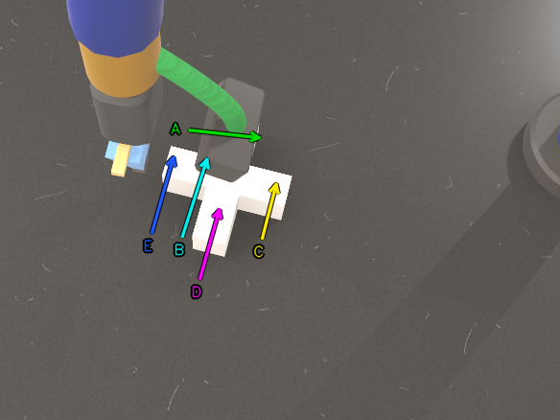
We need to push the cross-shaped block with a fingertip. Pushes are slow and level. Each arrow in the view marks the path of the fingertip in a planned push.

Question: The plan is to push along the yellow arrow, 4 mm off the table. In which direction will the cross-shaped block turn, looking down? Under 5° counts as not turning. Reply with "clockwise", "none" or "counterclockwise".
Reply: counterclockwise

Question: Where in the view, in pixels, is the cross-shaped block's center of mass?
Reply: [226, 183]

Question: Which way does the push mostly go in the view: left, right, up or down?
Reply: up
